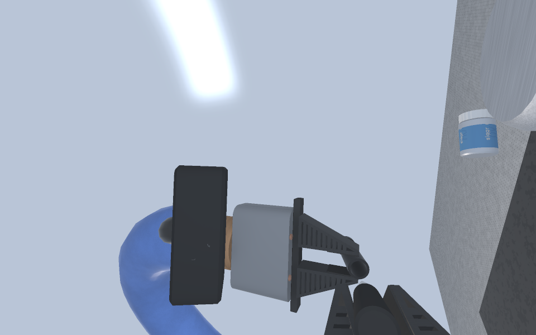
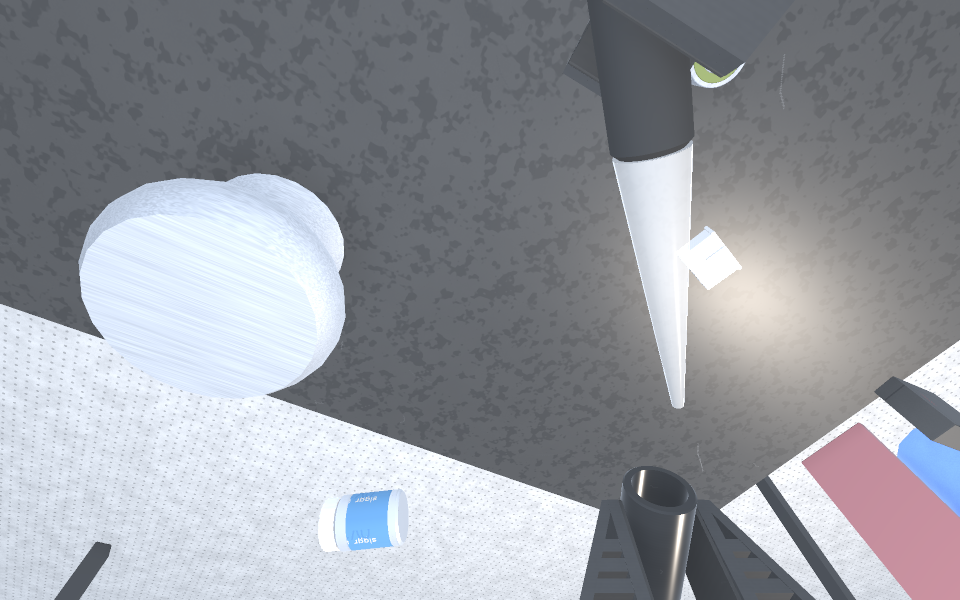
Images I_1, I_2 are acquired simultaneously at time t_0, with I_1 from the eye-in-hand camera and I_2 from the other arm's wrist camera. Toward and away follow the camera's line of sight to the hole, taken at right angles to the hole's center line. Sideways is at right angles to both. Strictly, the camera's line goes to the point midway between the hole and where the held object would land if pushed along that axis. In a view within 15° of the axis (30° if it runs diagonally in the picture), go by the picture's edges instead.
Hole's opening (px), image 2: [659, 487]
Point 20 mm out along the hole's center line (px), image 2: [670, 408]
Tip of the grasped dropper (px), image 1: [362, 282]
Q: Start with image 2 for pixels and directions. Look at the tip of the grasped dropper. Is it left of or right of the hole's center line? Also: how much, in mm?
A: 1.4 mm right
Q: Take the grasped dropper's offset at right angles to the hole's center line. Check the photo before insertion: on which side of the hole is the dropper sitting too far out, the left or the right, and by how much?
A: The right, 1.4 mm
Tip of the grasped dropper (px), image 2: [677, 404]
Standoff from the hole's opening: 22.3 mm
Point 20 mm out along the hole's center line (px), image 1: [365, 281]
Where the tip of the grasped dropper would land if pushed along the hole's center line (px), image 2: [664, 495]
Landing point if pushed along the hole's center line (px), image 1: [355, 269]
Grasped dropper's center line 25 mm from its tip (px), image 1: [364, 288]
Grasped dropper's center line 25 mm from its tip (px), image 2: [666, 300]
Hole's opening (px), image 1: [358, 269]
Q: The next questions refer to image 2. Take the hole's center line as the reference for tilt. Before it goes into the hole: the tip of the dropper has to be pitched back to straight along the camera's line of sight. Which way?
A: Toward the lens
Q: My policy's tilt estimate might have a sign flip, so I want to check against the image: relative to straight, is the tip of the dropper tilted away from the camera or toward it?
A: The tip is tilted away from the camera.
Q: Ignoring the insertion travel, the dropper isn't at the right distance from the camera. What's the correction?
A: Move it farther from the camera.
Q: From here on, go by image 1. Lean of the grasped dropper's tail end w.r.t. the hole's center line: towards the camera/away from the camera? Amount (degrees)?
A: 20° towards
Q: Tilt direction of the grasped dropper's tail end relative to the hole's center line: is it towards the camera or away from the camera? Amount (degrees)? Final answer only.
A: 20° towards
